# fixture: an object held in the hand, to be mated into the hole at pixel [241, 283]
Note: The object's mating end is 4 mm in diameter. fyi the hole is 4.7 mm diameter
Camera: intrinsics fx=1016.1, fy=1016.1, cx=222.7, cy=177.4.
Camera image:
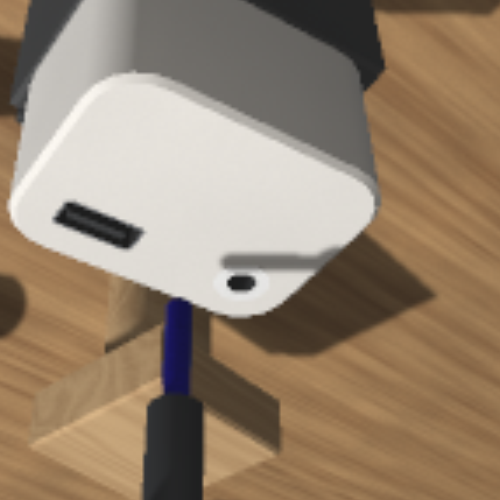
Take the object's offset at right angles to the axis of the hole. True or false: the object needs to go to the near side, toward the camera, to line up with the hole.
False
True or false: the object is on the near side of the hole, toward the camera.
True
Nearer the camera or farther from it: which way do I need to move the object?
Farther from it.
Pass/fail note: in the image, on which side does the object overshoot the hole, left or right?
Left
